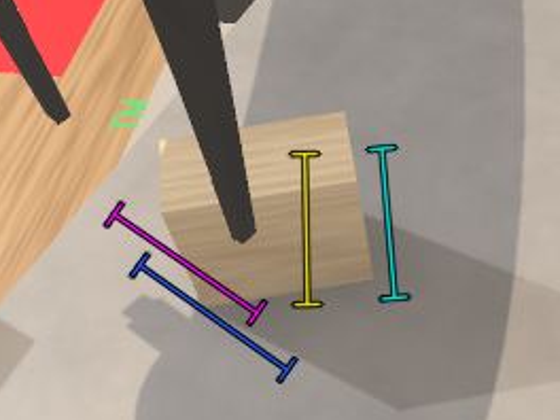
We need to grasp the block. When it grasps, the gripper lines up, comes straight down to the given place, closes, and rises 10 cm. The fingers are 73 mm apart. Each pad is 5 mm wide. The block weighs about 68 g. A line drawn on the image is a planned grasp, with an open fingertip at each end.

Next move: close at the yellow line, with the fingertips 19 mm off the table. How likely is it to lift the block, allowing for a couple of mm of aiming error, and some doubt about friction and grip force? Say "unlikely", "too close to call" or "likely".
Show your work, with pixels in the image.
Open fingertips: (304, 154) and (307, 304)
Way in: clear.
The fingers overlap it by 34 mm from their tips.
Width at the pads: 33 mm
Once gripped, the pads press on it head-on.
Weight: about 68 g
Center of mass: (271, 212), 11 mm horizontally from the middle of where it's gripped
The pads can hold that.
Answer: likely
